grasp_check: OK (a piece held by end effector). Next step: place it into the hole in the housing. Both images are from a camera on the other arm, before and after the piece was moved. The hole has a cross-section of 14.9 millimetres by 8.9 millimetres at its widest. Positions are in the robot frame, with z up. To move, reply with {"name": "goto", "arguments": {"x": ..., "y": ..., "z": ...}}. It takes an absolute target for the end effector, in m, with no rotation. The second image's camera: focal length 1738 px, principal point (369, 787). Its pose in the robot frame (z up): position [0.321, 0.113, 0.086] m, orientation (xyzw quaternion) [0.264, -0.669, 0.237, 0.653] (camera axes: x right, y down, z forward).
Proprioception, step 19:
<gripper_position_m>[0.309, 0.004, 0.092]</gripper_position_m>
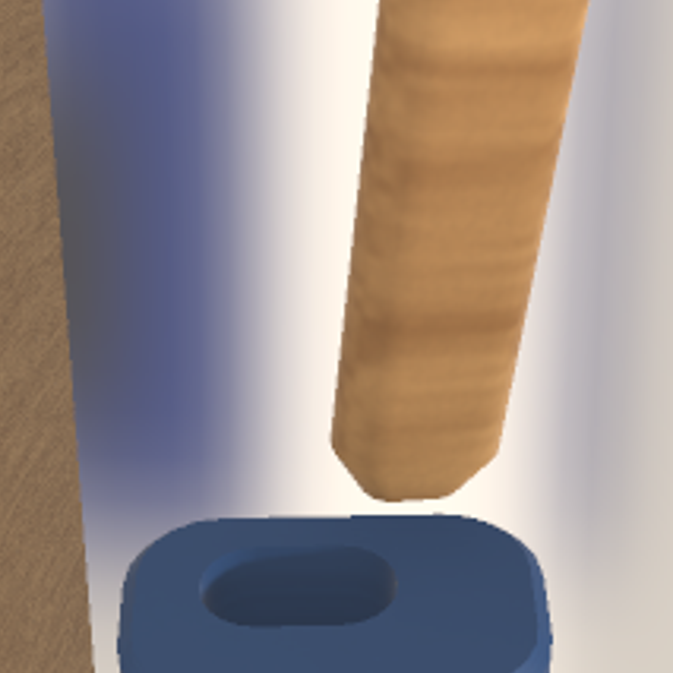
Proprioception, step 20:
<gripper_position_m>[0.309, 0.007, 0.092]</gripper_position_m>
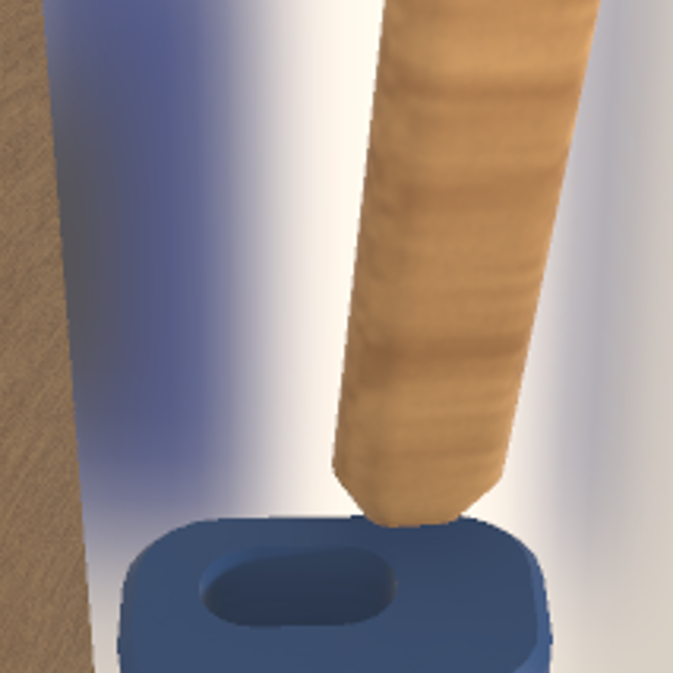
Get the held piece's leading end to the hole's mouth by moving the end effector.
{"name": "goto", "arguments": {"x": 0.308, "y": 0.016, "z": 0.084}}
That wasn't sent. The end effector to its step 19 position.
{"name": "goto", "arguments": {"x": 0.309, "y": 0.004, "z": 0.092}}
